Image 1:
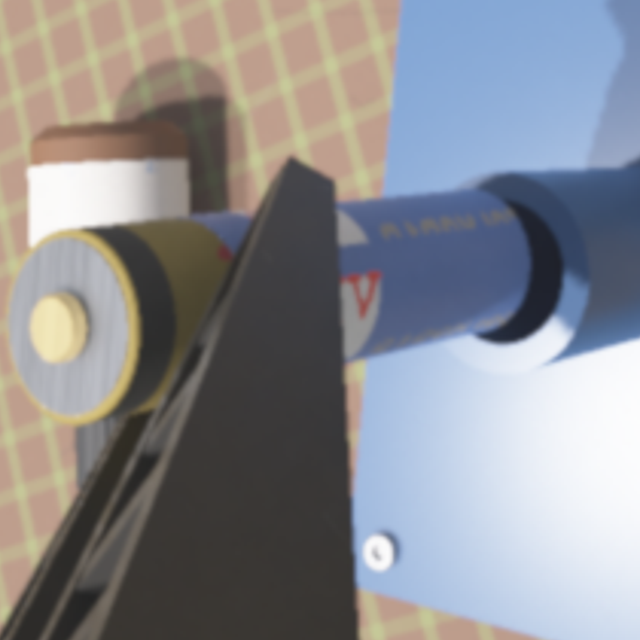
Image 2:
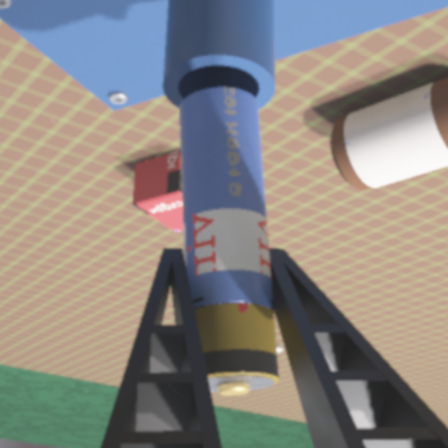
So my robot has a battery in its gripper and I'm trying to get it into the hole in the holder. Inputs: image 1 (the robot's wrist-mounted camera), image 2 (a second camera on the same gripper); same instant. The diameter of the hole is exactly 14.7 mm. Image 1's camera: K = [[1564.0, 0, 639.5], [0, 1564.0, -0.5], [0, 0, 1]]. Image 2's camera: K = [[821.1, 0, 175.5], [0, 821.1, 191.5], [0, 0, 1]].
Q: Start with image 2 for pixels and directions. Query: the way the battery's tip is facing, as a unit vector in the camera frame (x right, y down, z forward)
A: [-0.03, -0.91, 0.41]
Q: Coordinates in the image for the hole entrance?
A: (218, 88)
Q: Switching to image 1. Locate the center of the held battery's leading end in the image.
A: (473, 260)
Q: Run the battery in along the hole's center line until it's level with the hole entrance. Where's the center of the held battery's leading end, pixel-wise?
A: (484, 258)
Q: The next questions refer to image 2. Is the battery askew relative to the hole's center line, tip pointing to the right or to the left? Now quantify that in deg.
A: Left, 4°
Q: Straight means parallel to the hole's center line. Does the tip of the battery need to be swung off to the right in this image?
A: Yes.
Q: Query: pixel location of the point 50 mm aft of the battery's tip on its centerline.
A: (233, 384)
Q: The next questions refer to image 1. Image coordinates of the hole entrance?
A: (500, 272)
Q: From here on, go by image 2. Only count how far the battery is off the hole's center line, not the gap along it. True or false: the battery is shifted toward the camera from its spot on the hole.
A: False
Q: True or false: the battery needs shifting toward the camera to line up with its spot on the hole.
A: True
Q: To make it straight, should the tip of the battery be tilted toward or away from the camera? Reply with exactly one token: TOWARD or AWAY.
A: AWAY
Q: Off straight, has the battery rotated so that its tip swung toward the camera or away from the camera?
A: Toward the camera
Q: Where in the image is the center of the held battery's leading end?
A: (218, 106)
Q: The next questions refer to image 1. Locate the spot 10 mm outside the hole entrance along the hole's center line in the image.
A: (447, 280)
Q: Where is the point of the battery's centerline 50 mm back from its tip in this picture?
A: (66, 326)
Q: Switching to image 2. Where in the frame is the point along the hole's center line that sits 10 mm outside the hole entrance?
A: (217, 136)
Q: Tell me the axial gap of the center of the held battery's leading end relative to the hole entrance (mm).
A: 2 mm
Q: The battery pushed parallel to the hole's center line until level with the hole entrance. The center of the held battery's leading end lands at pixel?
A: (218, 95)
